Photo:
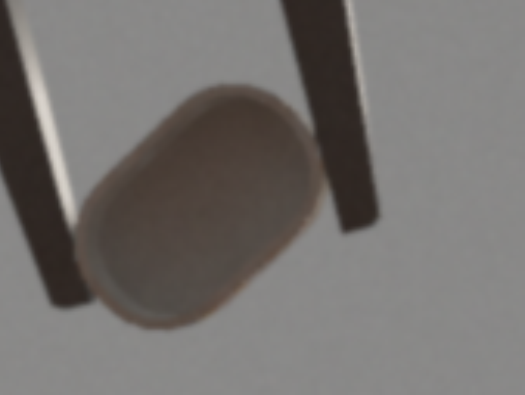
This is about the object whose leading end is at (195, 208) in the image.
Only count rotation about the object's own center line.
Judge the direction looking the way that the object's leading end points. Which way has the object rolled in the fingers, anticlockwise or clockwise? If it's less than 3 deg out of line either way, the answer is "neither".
clockwise

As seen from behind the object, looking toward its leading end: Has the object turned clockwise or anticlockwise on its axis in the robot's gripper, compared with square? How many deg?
27 deg clockwise

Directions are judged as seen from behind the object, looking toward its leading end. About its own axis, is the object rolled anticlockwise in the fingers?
no
